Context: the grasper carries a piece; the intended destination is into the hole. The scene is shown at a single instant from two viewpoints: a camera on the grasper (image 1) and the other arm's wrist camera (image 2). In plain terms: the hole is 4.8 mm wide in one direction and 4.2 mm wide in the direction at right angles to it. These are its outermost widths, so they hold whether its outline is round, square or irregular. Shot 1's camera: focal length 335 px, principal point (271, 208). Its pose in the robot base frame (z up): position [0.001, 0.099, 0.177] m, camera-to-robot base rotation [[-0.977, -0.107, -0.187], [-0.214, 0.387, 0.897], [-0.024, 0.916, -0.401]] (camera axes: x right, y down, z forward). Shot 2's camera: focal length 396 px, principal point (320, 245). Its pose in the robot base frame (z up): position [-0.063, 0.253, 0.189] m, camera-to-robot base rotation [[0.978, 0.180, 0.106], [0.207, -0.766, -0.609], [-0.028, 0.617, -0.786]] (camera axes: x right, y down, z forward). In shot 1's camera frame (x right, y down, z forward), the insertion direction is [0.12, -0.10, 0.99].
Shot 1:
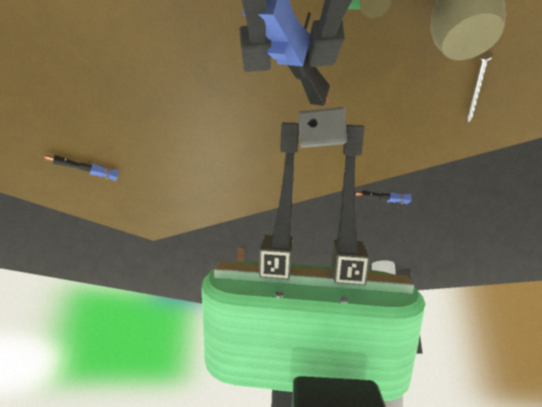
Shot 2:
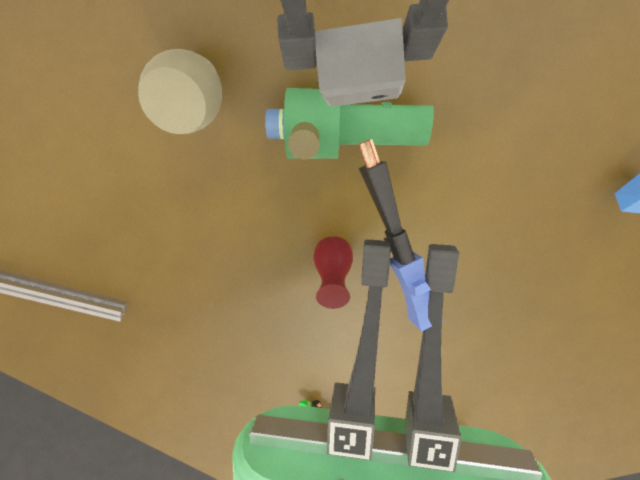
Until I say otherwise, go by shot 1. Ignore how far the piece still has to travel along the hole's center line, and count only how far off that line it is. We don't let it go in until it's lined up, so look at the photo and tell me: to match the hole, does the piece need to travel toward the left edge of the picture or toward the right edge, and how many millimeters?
Toward the left edge, 4.5 mm
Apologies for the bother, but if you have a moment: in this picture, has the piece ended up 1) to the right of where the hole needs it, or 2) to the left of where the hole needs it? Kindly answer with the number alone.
1
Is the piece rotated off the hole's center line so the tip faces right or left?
right
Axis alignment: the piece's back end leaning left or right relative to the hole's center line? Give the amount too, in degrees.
left, 15°
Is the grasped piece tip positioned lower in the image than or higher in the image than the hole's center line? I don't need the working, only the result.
higher
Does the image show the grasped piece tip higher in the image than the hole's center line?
yes
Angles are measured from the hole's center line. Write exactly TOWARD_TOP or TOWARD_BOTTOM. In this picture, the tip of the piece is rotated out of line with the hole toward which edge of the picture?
TOWARD_BOTTOM
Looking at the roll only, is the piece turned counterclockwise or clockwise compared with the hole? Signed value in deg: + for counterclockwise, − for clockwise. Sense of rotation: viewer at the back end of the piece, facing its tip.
-18
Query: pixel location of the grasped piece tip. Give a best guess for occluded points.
(323, 101)
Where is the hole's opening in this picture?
(313, 123)
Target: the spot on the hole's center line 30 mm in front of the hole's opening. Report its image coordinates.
(313, 111)
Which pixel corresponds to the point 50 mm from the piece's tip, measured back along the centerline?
(284, 32)
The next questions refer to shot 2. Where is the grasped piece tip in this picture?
(363, 142)
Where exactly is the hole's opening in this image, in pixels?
(378, 97)
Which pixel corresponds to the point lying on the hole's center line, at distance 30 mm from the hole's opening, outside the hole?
(386, 204)
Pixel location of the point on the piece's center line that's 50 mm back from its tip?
(412, 281)
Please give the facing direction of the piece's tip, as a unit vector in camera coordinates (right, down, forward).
[-0.37, -0.87, -0.32]
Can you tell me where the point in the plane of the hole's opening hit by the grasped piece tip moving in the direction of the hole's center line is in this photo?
(360, 104)
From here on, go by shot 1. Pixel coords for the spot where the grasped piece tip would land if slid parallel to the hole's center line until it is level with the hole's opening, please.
(323, 106)
